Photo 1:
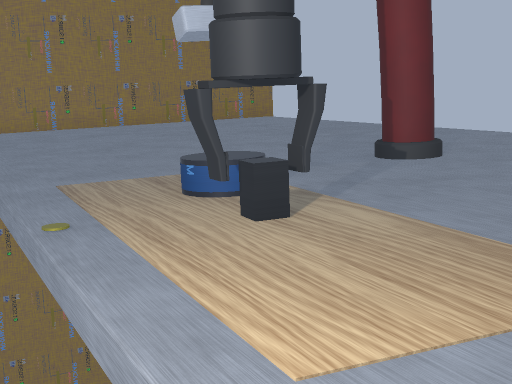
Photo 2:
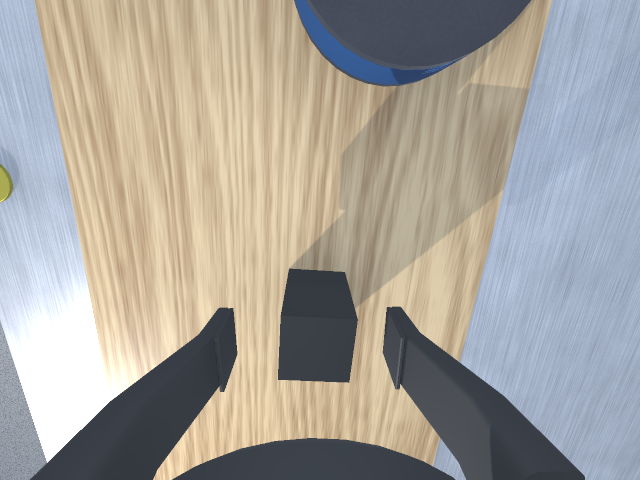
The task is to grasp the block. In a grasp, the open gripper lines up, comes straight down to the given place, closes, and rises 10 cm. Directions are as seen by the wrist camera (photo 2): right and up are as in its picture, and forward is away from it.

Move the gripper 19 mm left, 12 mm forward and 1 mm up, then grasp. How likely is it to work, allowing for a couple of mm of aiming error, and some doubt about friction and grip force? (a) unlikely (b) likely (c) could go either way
a

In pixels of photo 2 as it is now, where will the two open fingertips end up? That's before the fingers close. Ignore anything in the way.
(201, 320) and (338, 319)

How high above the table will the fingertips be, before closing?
21 mm

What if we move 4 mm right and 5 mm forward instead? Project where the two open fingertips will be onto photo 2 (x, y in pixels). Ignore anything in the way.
(247, 328) and (390, 326)
